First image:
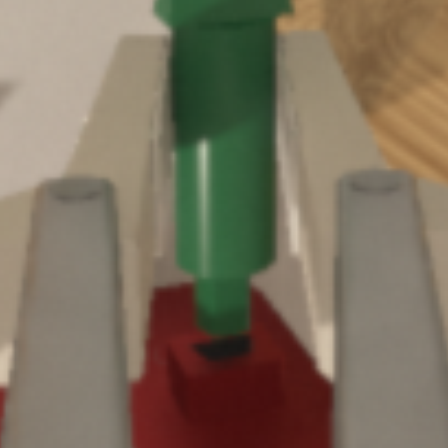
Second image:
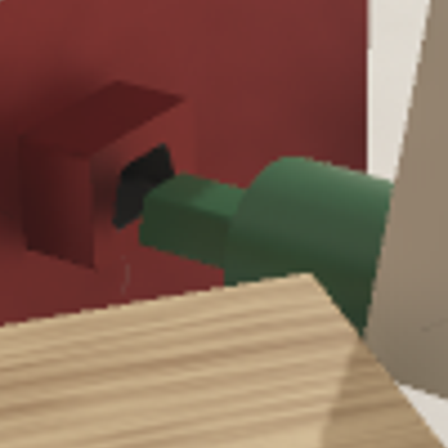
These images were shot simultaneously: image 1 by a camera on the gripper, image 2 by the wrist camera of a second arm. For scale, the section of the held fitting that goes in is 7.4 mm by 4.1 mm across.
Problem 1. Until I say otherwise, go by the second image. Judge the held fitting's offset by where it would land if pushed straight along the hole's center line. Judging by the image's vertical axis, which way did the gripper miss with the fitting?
Down
